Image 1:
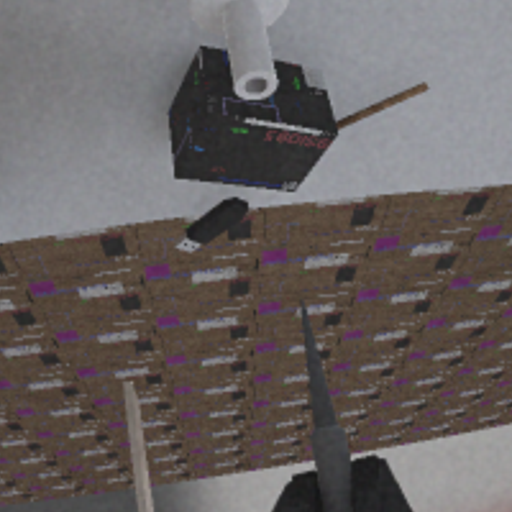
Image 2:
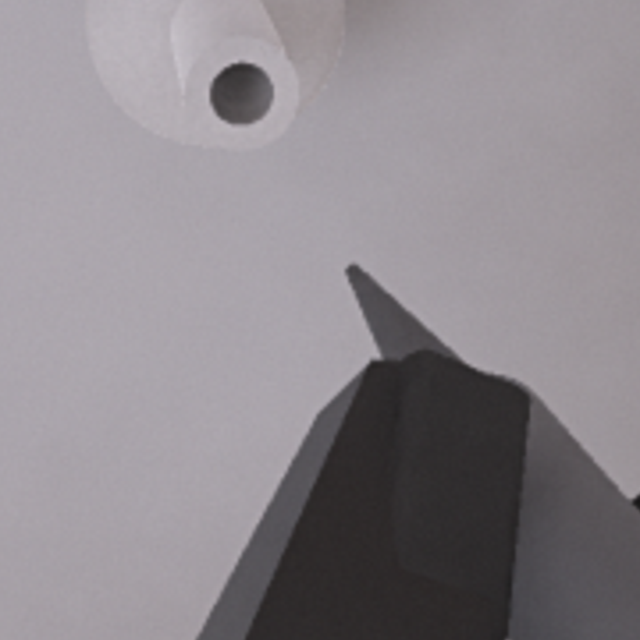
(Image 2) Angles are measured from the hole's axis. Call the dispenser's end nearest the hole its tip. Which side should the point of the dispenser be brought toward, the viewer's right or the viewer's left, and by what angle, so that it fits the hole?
The viewer's right, 3°
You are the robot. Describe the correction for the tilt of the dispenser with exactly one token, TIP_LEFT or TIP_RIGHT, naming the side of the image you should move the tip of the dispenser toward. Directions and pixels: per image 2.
TIP_RIGHT
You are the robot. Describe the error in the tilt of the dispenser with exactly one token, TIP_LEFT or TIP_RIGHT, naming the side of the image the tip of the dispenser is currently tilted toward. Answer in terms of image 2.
TIP_LEFT
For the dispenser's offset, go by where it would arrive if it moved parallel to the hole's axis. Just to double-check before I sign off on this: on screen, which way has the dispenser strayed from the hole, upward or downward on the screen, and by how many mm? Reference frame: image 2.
Upward, 3.2 mm
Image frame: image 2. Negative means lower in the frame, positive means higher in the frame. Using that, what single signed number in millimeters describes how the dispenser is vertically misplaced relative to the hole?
+3.2 mm
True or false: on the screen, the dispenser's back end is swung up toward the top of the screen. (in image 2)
True
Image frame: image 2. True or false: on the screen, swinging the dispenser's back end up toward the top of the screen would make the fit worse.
True
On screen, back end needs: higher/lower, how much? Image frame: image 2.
Lower, 2°
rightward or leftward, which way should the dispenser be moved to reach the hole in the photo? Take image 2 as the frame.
leftward
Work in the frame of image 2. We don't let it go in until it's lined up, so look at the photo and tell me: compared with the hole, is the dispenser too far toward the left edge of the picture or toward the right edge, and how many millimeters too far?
Toward the right edge, 2.4 mm
